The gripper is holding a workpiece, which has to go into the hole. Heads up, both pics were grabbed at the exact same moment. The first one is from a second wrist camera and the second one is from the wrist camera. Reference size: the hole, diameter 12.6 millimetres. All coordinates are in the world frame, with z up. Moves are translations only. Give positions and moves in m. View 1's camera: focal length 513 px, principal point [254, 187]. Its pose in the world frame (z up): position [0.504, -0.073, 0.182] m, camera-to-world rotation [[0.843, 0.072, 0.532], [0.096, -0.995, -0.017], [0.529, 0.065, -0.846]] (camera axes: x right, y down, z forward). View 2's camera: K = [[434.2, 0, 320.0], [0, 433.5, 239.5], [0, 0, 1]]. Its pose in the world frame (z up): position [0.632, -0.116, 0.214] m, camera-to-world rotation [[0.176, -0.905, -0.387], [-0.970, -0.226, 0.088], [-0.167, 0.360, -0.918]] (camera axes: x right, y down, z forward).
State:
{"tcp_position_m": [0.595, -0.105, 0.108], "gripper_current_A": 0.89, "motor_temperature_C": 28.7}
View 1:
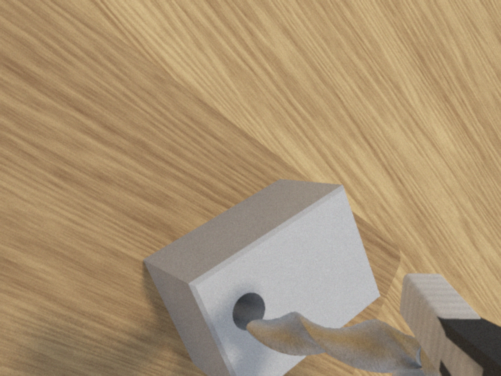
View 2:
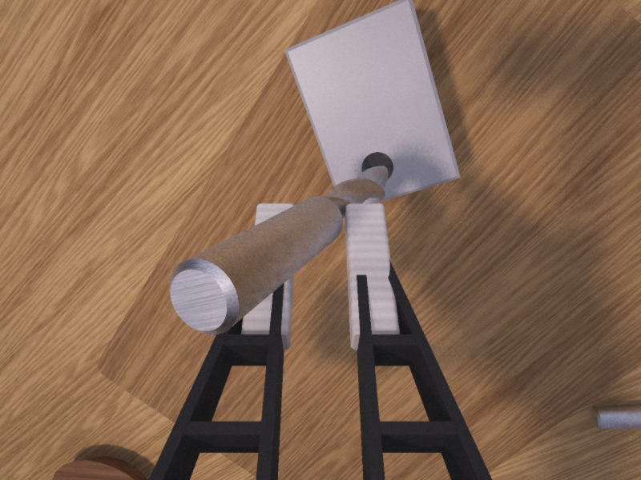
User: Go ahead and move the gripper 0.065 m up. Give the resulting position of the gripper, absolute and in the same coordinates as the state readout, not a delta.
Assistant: [0.595, -0.105, 0.173]
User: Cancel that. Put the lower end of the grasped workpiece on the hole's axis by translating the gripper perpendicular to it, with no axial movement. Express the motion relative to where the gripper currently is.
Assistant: [0.002, 0.002, 0.000]
